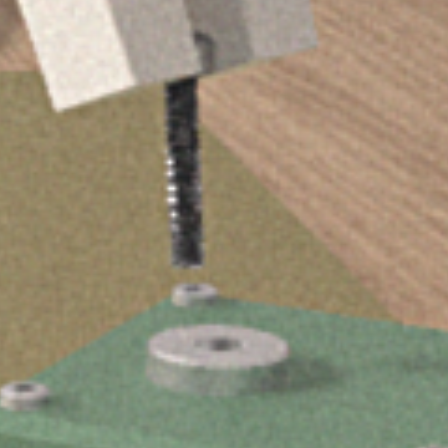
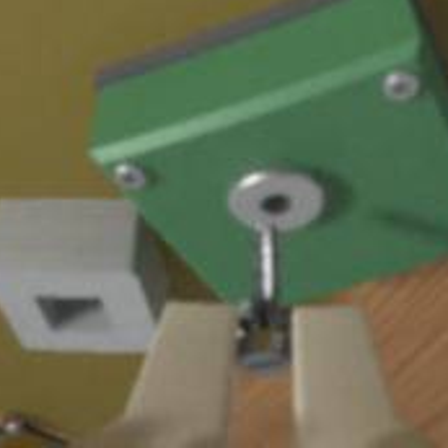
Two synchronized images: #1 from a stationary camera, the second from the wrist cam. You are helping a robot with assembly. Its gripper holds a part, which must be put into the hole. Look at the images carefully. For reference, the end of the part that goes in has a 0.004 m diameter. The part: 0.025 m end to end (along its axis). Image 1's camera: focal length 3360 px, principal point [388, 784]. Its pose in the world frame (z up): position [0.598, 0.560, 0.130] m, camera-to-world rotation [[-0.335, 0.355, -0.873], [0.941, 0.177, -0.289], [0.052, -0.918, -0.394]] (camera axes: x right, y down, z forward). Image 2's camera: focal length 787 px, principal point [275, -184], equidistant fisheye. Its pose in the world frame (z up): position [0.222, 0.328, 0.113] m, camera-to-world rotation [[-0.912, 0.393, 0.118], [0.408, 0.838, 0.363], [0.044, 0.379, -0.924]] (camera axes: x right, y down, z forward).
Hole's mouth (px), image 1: [218, 343]
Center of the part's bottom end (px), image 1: [187, 265]
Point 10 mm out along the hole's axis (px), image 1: [221, 255]
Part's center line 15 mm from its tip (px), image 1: [182, 129]
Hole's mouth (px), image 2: [276, 204]
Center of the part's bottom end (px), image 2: [267, 232]
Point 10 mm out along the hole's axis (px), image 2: [279, 251]
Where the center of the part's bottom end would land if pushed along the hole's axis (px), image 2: [265, 192]
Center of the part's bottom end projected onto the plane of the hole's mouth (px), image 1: [185, 339]
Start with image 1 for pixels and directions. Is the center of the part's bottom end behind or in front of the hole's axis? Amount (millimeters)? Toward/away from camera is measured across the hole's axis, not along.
Behind, 1 mm
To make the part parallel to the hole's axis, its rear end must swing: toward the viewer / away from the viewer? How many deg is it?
0°
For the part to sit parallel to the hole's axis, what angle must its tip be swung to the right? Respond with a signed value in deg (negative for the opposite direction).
-4
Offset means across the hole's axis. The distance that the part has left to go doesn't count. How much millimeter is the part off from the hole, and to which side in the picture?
4 mm to the left
